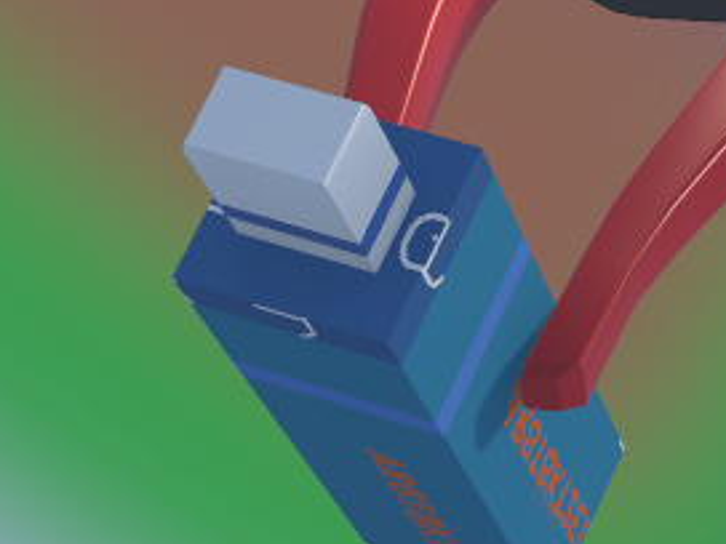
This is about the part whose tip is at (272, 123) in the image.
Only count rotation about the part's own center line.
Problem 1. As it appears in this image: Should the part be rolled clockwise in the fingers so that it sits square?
no

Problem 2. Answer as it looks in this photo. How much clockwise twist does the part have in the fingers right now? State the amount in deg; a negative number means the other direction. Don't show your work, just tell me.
11
